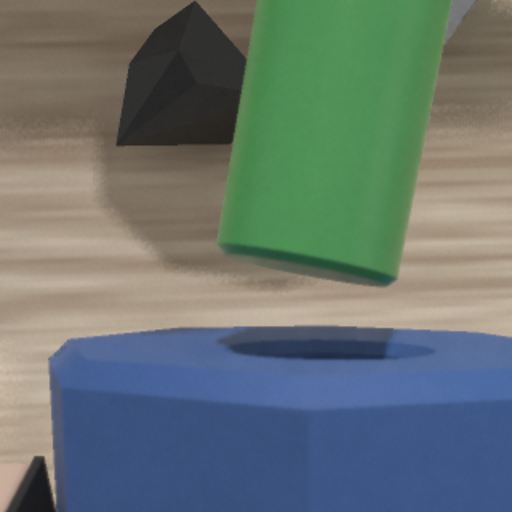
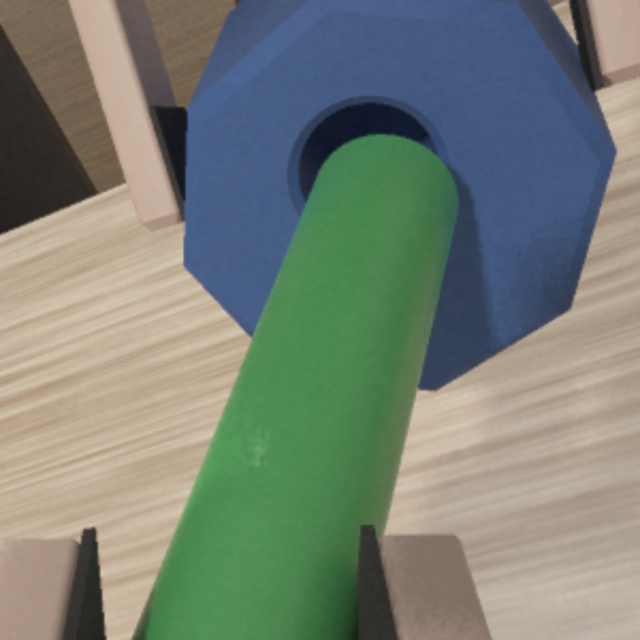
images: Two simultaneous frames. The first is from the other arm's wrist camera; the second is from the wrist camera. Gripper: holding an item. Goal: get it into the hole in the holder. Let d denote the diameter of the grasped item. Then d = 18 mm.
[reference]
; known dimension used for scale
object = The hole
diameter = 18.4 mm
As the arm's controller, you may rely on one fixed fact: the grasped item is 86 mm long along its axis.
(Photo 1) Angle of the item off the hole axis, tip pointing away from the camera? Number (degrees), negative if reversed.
-4

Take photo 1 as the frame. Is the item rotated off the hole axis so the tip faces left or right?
left

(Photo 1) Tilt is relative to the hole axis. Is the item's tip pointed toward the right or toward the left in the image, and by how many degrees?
Toward the left, 10°
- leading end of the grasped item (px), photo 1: (305, 271)
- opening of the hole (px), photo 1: (329, 348)
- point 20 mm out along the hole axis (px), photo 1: (332, 137)
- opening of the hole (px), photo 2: (367, 177)
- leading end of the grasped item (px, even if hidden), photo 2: (385, 199)
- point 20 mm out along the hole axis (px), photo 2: (362, 247)
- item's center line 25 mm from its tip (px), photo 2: (348, 319)
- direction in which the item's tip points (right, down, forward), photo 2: [0.25, -0.71, 0.65]
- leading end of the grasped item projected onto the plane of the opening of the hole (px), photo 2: (386, 174)
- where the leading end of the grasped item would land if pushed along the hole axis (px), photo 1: (305, 347)

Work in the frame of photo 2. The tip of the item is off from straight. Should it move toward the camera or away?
away

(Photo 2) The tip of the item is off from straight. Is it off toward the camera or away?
toward
